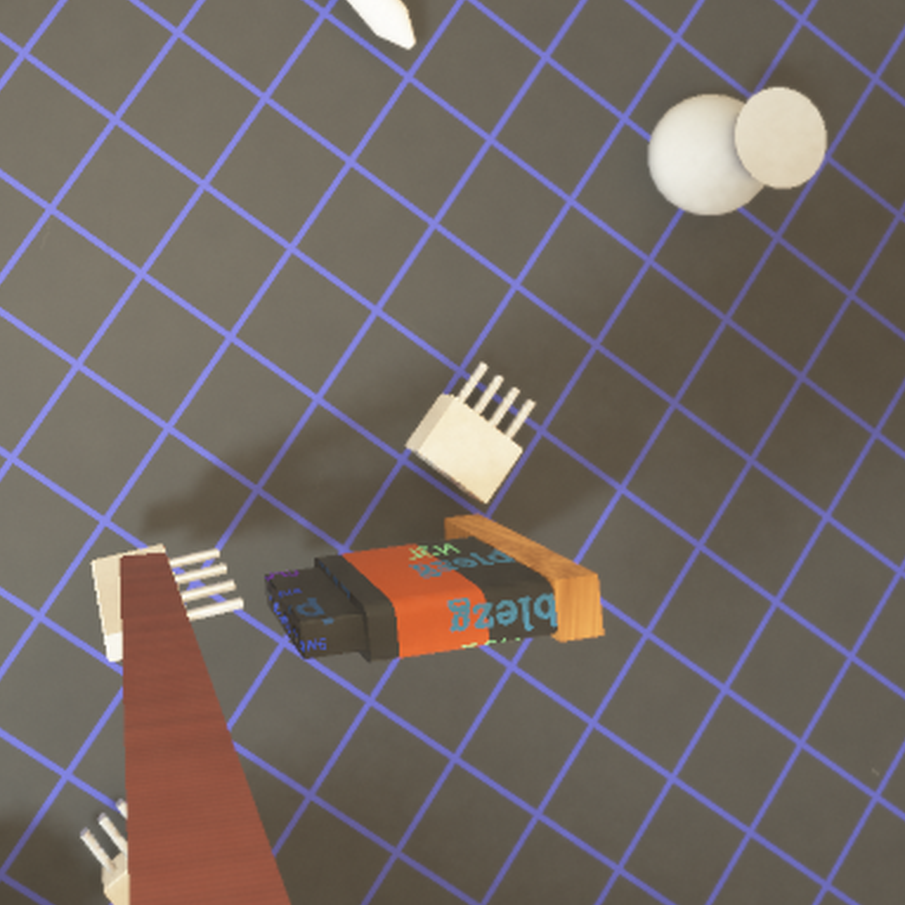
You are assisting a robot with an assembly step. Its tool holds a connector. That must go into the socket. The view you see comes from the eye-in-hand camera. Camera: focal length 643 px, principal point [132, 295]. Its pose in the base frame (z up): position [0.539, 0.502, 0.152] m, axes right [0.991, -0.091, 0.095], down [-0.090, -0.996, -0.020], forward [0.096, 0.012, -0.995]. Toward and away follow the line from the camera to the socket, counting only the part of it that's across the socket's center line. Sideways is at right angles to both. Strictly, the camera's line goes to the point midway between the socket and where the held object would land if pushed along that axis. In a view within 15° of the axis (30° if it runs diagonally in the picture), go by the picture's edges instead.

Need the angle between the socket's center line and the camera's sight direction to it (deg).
76°
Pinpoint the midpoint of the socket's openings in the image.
[281, 613]
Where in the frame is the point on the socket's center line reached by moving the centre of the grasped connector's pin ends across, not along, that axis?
[236, 620]
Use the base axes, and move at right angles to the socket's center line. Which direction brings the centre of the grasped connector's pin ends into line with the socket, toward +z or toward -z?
+z
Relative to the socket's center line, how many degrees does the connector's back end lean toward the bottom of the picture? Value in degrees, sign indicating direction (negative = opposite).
5
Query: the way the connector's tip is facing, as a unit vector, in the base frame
[1.00, 0.09, -0.03]
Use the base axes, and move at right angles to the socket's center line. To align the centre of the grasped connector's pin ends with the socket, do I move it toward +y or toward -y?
-y
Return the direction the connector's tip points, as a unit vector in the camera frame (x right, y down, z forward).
[0.98, -0.18, 0.13]
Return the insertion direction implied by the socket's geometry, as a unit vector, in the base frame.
[1.00, 0.00, 0.00]
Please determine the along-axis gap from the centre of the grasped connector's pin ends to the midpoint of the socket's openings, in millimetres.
10 mm
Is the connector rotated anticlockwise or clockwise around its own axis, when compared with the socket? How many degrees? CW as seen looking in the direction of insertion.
Clockwise, 17°
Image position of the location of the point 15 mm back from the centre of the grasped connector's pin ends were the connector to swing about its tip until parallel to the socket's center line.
[157, 585]
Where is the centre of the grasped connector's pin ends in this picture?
[229, 576]
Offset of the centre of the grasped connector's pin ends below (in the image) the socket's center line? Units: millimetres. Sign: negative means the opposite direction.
-8
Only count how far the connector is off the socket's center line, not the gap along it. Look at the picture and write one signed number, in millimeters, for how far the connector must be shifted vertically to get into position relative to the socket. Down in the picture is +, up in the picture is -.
+8 mm
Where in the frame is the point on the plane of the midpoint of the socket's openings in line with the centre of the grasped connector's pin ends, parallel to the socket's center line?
[274, 570]
